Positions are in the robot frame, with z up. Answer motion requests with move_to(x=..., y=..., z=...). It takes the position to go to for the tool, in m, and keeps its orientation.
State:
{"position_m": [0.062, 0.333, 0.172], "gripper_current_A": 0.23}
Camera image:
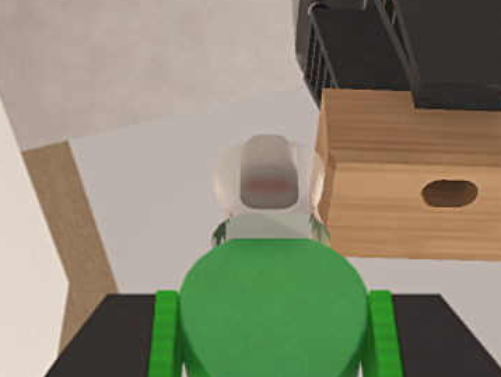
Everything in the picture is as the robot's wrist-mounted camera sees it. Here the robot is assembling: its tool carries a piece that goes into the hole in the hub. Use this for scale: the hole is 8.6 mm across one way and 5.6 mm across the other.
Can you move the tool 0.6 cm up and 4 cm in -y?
move_to(x=0.062, y=0.293, z=0.178)
